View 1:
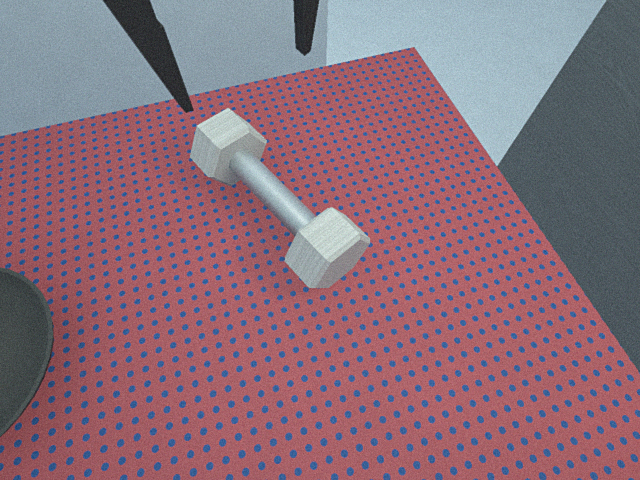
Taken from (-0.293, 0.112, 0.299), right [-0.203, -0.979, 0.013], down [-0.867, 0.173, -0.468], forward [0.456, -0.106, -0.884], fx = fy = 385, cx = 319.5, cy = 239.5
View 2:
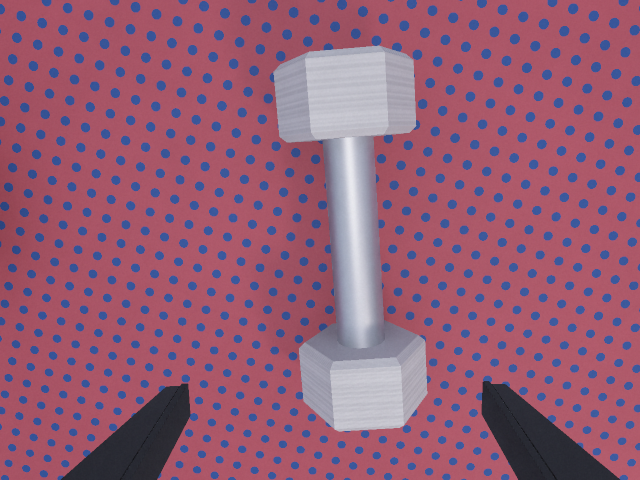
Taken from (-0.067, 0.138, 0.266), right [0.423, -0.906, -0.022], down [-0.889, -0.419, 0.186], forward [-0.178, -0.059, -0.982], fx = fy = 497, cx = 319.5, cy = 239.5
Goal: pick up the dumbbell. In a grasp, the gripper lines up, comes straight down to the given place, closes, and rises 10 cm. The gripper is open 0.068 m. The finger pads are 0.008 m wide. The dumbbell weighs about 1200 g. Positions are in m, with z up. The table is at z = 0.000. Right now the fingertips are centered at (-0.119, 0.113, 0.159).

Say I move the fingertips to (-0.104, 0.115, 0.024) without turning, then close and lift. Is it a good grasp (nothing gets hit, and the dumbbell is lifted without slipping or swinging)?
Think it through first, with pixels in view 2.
Open fingertips: (273, 236) and (411, 234)
Their height above the table: 0.024 m
Way in: clear.
The fingers overlap it by 0.016 m from their tips.
Width at the pads: 0.024 m
Once gripped, the pads press on it head-on.
Weight: about 1200 g
Center of mass: (354, 242), 0.003 m horizontally from the middle of where it's gripped
The pads can hold that.
Answer: Yes.
